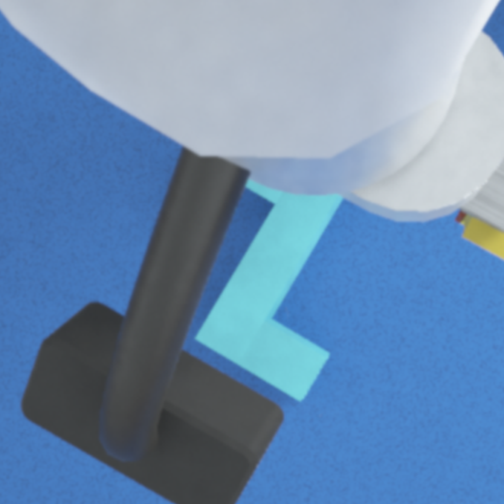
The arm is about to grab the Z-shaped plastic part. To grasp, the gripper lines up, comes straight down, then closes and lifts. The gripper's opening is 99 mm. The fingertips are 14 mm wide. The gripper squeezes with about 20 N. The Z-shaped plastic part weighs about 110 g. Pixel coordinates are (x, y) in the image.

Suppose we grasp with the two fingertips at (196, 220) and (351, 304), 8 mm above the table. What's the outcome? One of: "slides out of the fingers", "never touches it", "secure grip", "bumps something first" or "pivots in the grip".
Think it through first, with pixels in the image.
Way in: clear.
The fingers overlap it by 16 mm from their tips.
Width at the pads: 27 mm
Once gripped, the pads press on it head-on.
Weight: about 110 g
Center of mass: (273, 262), 0 mm horizontally from the middle of where it's gripped
The pads can hold that.
Answer: secure grip
